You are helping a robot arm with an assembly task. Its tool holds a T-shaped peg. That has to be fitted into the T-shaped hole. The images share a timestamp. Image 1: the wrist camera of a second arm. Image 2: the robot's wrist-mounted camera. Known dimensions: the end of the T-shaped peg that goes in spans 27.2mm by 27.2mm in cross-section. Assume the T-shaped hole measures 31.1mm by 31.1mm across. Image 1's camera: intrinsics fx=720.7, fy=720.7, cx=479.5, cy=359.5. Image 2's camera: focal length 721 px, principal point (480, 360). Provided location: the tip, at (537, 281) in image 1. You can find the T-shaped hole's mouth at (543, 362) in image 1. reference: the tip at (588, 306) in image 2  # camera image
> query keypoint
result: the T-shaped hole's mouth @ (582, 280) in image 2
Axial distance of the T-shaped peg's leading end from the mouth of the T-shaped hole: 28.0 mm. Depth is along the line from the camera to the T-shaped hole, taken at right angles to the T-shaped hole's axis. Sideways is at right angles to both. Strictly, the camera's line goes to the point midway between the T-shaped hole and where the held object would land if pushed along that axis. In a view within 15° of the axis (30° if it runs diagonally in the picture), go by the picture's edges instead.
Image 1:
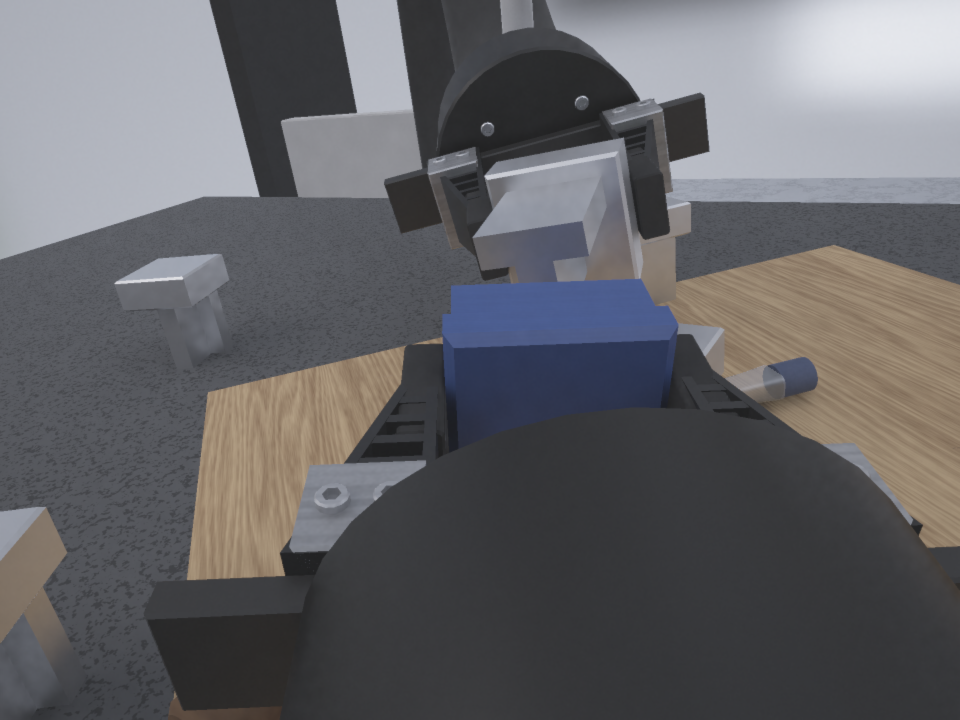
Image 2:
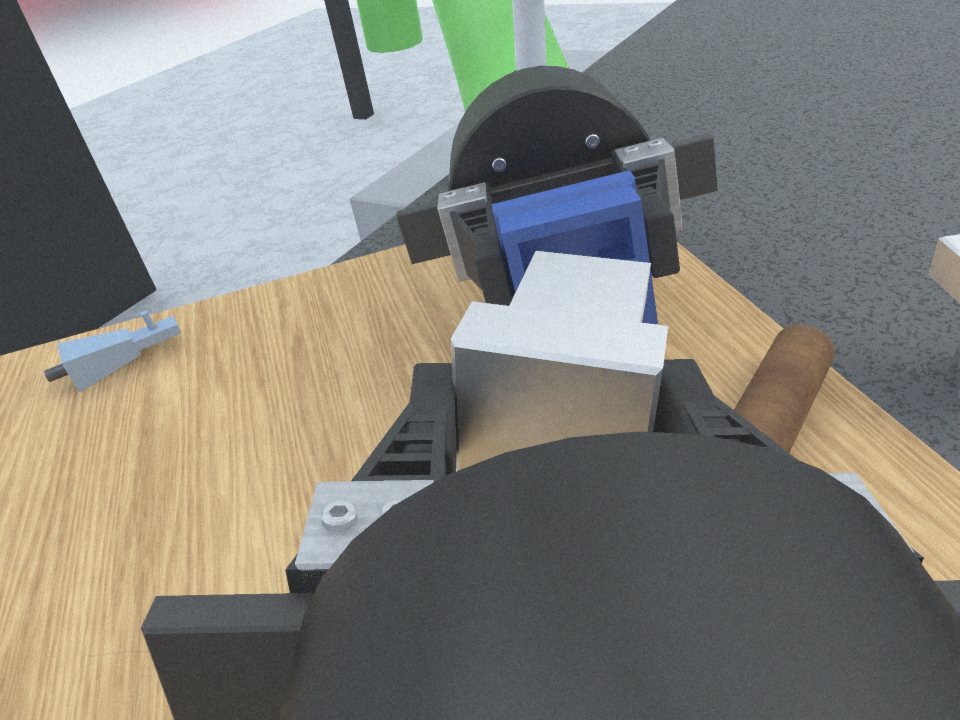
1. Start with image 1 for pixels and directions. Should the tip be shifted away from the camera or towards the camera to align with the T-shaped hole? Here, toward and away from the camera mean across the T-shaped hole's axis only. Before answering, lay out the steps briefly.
Image 1: tip at (537, 281), T-shaped hole at (543, 362)
Image 2: tip at (588, 306), T-shaped hole at (582, 280)
Let g be the gap along the axis, d the offset away from image 1's camera, and s the offset to the right in image 1
s ≈ 2.7 mm
In image 1 it looks 19.8 mm out along the axis: 0.54 g - 0.84 d + 0.01 s = 19.8
In image 2 it looks 6.6 mm out along the axis: 0.43 g + 0.85 d - 0.3 s = 6.6
Solving: g = 28.1 mm, d = -5.5 mm
So: away
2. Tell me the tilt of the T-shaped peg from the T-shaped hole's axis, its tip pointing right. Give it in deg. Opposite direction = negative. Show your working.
Tip at (537, 281)
50 mm back along its center line: (570, 212)
If it were straight, that would be at (520, 210)
The difference has a component of 47.9 px right
At about 3.32 px/mm, that's 47.9 / 3.32 = 14.4 mm
Its back end leans asin(14.4 / 50) = 17° that way, so its tip points left
So: -17
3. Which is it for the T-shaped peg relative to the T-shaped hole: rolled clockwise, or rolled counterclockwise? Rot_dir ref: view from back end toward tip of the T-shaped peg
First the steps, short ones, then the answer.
Across its tip, its midline runs from (486, 288) to (592, 274)
Matched to the T-shaped hole, that would run from (484, 276) to (593, 286)
So it's rolled about 13° clockwise
So: clockwise
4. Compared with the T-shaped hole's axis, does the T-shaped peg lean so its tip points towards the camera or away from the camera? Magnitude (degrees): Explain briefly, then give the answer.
Tip at (537, 281)
50 mm back along its center line: (570, 212)
If it were straight, that would be at (520, 210)
The difference has a component of 11.2 px away from the camera
At about 3.12 px/mm, that's 11.2 / 3.12 = 3.6 mm
Its back end leans asin(3.6 / 50) = 4° that way, so its tip points towards the camera
So: towards, 4°
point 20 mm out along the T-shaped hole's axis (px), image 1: (534, 318)
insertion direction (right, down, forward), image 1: [0.04, 0.53, -0.85]
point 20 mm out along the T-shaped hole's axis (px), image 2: (593, 311)
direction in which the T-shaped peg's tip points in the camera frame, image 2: [0.27, -0.55, 0.79]
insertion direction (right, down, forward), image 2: [-0.02, -0.50, 0.86]
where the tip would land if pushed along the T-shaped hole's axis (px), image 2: (573, 262)
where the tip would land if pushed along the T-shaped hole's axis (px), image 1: (551, 338)
